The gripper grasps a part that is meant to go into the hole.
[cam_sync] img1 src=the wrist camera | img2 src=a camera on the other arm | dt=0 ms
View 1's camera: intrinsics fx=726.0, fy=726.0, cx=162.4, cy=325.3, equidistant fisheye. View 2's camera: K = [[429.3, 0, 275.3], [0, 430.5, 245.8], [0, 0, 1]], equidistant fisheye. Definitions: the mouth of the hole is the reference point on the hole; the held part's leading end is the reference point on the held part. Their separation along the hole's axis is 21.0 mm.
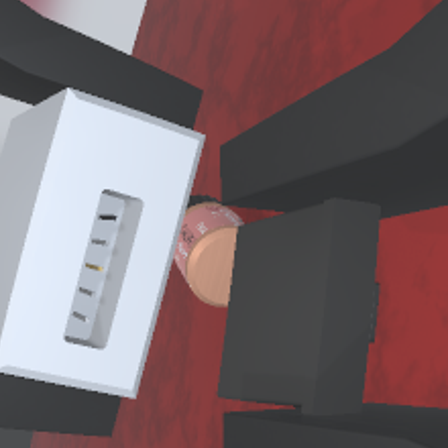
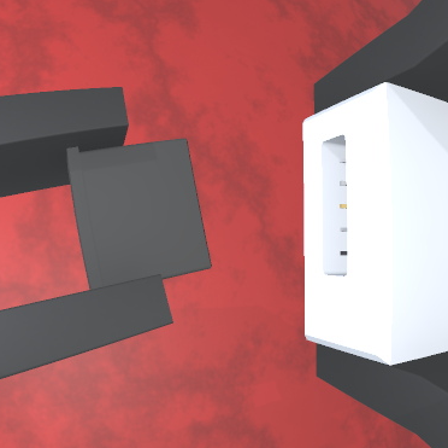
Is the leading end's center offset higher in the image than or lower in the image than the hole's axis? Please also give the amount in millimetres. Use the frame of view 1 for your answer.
Lower, 0.3 mm

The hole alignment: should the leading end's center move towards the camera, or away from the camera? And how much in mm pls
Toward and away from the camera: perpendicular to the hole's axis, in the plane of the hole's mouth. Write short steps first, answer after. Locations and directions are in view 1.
View 1: leading end at (247, 313), hole at (103, 270)
View 2: leading end at (194, 204), hole at (334, 205)
Let g be the gap along the axis, d the offset away from view 1's camera, and s the offset downward in view 1
s ≈ 0.3 mm
In view 1 it looks 20.6 mm out along the axis: 0.33 g + 0.94 d = 20.6
In view 2 it looks 25.5 mm out along the axis: 0.81 g + 0.59 d + 0.06 s = 25.5
Solving: g = 20.8 mm, d = 14.6 mm
So: Towards, 14.6 mm

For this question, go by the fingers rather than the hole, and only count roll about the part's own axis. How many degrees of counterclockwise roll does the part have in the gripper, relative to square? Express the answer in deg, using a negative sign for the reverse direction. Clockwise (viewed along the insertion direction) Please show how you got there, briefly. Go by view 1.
Across its leading end, its midline runs from (236, 400) to (256, 229)
Square in the fingers, that would run from (247, 400) to (245, 227)
So it's rolled about 9° clockwise
So: -9

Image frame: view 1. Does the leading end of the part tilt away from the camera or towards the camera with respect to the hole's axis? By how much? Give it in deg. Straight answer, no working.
0°

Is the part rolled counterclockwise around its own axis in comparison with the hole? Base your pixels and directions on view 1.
Yes

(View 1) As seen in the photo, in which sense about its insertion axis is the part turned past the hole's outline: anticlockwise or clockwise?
anticlockwise

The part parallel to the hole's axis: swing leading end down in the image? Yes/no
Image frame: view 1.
No

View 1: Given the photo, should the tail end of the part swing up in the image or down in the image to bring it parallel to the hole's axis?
Down
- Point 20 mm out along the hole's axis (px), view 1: (152, 283)
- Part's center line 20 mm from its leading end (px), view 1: (340, 306)
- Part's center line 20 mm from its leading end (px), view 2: (86, 224)
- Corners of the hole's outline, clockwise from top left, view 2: (321, 142), (345, 133), (347, 276), (322, 274)
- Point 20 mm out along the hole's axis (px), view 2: (228, 199)
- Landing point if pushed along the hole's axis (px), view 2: (292, 208)
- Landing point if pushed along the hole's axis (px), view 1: (183, 295)
